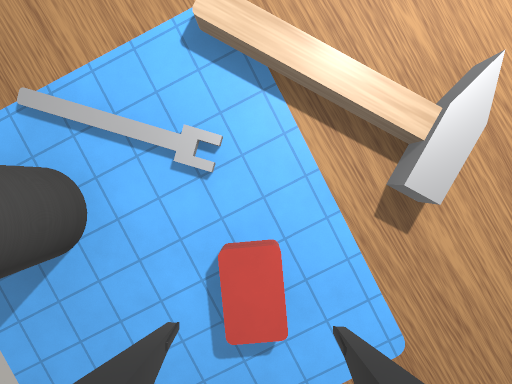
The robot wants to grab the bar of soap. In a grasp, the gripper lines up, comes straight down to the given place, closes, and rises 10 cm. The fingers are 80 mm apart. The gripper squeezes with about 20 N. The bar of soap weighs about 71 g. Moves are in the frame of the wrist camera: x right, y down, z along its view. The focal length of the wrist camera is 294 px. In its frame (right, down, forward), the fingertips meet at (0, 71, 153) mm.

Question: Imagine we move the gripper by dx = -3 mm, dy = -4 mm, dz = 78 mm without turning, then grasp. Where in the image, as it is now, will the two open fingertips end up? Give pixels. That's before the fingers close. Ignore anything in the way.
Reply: (201, 276) and (302, 278)

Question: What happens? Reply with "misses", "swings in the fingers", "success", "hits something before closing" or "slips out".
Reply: misses
